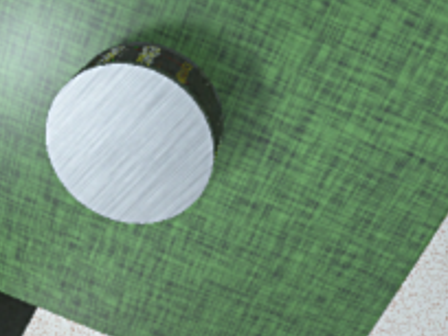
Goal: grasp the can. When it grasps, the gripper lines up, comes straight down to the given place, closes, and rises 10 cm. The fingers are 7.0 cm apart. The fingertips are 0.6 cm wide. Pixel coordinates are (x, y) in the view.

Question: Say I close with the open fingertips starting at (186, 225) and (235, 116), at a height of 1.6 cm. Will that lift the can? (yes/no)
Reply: no
